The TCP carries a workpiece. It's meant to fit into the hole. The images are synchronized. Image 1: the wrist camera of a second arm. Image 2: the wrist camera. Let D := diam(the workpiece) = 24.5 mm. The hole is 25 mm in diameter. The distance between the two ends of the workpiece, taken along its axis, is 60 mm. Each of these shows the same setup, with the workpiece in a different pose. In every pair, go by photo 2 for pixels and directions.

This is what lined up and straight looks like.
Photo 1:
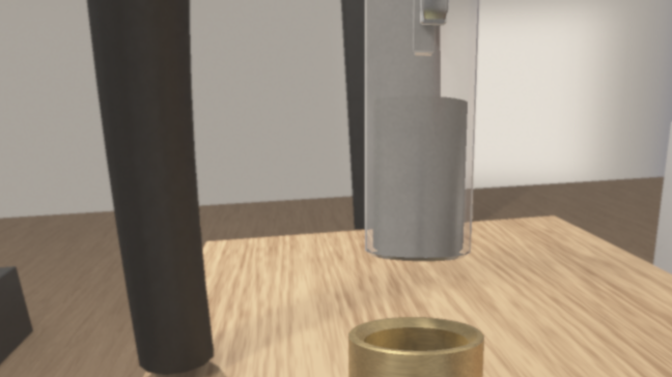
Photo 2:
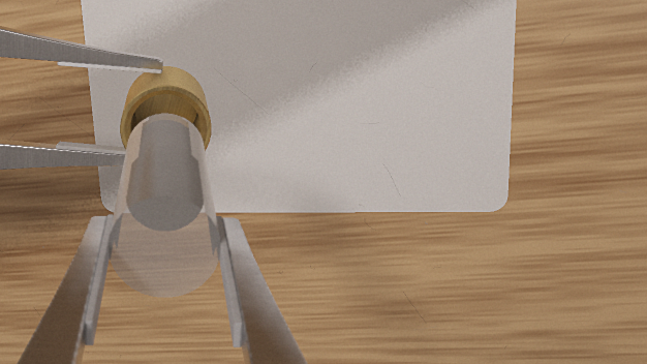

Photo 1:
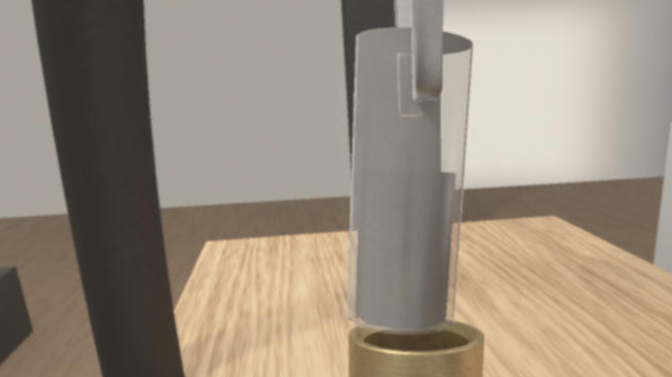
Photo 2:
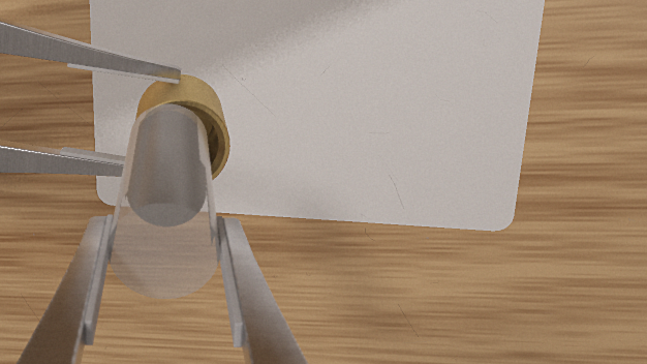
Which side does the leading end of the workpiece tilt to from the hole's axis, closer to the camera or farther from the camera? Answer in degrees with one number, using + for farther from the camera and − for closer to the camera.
-2
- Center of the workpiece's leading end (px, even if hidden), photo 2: [168, 139]
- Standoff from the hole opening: 4 mm

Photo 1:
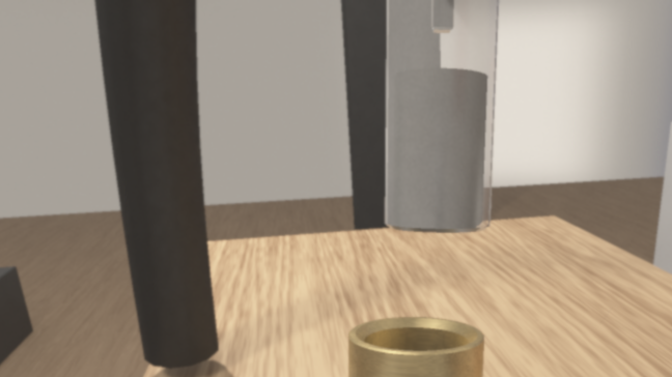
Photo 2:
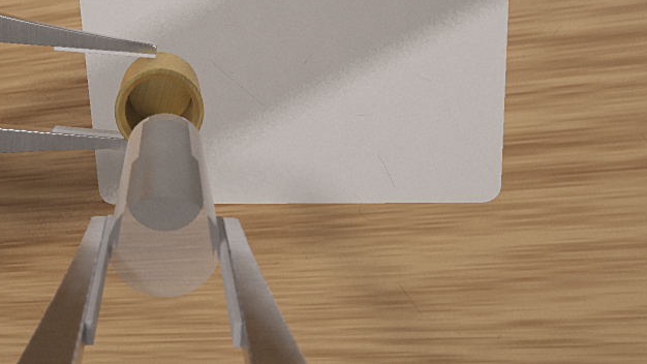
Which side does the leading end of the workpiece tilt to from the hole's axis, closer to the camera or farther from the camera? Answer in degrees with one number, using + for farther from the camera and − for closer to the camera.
0
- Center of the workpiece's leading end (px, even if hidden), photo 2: [165, 149]
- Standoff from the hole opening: 25 mm

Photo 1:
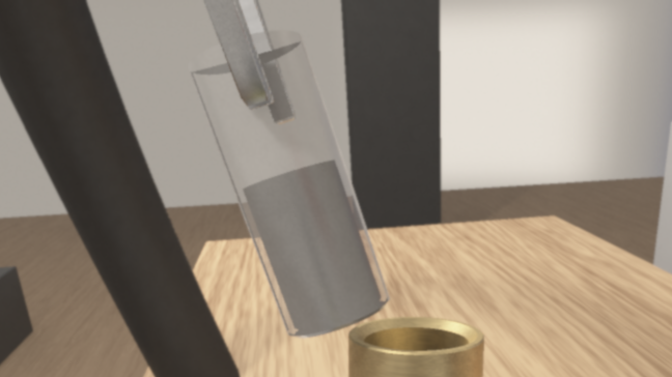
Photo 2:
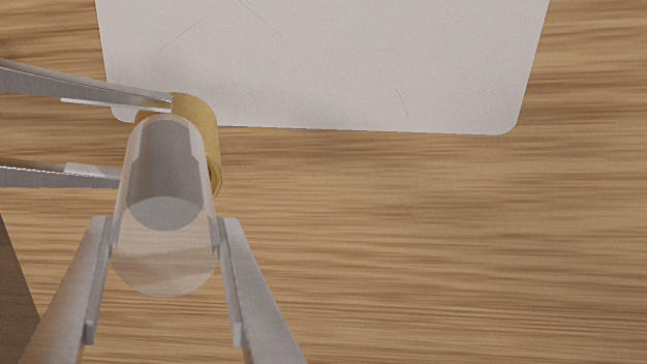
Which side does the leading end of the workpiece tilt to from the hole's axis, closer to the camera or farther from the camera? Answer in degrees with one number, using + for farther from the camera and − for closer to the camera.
19
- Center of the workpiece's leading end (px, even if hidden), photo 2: [165, 149]
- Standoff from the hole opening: 4 mm
